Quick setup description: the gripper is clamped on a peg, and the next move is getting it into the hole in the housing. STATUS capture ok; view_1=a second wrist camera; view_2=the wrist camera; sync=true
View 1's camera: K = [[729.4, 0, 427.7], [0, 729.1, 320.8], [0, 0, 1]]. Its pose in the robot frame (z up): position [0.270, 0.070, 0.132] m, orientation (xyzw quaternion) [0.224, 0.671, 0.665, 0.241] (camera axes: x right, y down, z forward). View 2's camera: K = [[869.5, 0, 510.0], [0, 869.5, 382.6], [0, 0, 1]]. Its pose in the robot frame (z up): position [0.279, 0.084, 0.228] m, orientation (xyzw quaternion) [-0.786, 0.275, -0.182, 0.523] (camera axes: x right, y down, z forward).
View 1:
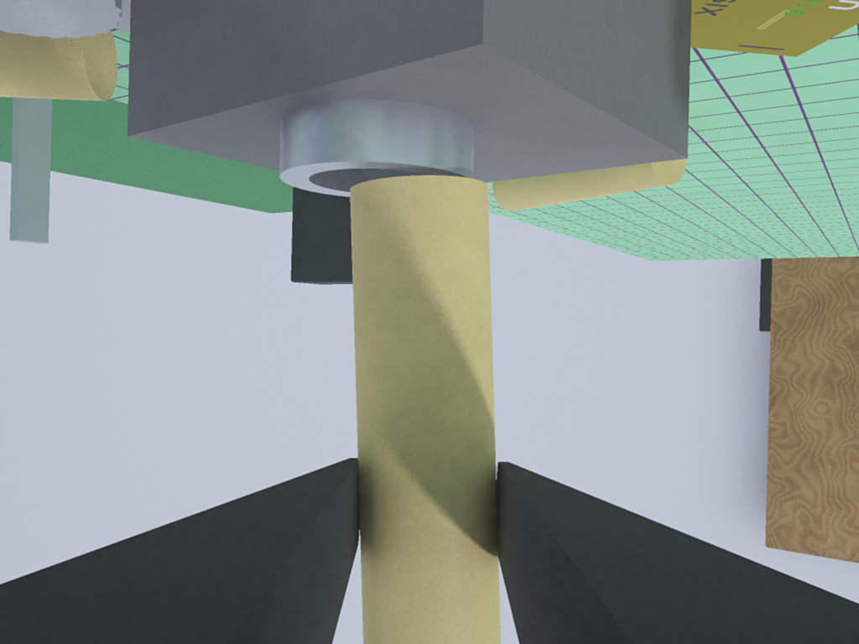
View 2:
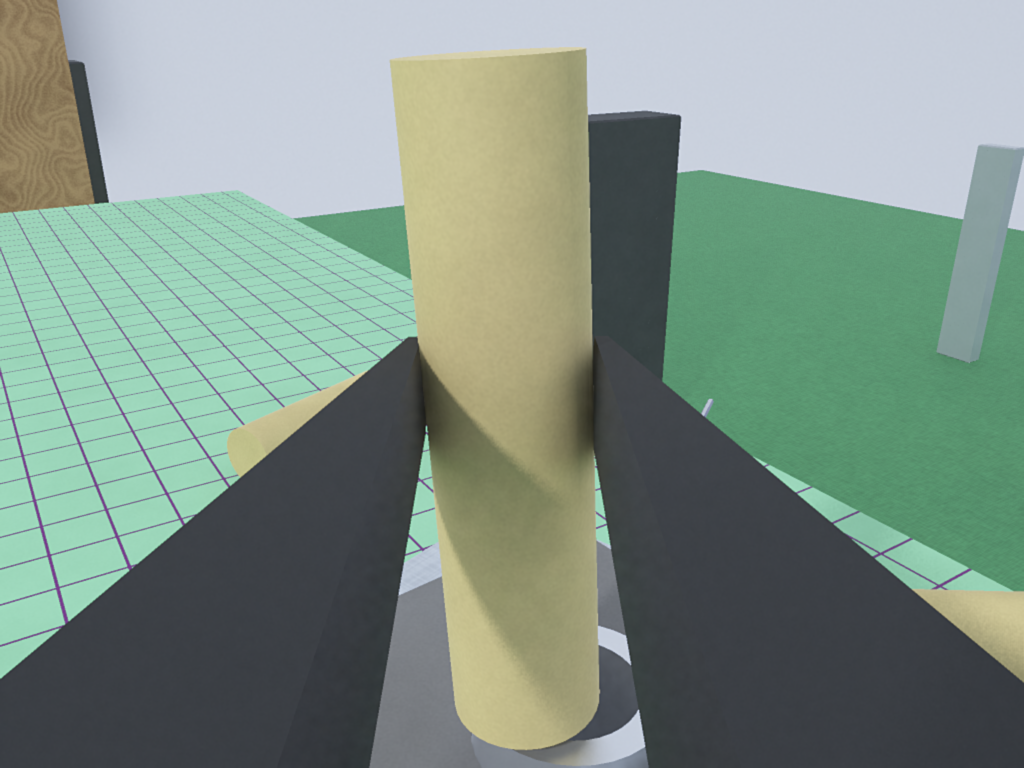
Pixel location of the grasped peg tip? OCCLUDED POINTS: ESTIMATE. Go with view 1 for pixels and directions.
x=419, y=189
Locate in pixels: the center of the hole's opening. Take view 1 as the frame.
x=377, y=182
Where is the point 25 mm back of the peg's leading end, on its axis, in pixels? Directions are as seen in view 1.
x=422, y=308
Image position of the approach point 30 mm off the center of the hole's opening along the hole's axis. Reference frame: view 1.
x=373, y=322
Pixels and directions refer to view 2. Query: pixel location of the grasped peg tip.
x=526, y=693
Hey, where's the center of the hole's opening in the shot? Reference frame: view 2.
x=570, y=686
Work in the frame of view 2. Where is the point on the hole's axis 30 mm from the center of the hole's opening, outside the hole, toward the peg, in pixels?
x=574, y=562
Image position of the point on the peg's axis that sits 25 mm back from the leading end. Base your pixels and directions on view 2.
x=520, y=589
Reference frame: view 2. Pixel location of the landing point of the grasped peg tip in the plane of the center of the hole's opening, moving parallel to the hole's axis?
x=526, y=701
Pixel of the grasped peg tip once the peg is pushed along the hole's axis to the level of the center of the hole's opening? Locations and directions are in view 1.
x=419, y=179
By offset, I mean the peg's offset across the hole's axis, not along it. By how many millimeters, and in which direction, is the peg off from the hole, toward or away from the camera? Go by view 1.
4.6 mm toward the camera
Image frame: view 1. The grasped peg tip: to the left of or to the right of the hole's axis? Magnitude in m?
0.0088 m right
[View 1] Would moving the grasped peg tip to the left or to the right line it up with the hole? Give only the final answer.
Left
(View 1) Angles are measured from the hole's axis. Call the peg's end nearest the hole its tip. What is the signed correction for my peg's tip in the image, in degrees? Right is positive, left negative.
3°
